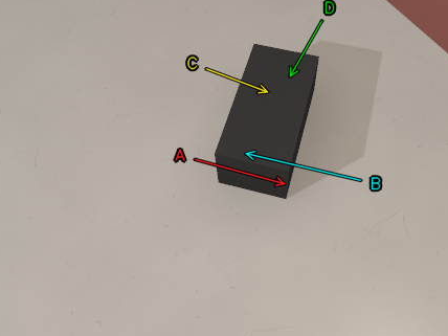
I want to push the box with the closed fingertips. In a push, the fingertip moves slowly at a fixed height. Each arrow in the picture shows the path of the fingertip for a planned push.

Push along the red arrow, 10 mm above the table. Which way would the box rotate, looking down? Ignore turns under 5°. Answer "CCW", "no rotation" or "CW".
CCW

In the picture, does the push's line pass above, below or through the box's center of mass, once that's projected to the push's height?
Below it

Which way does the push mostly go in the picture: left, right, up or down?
right

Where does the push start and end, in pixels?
From (194, 159) to (284, 183)
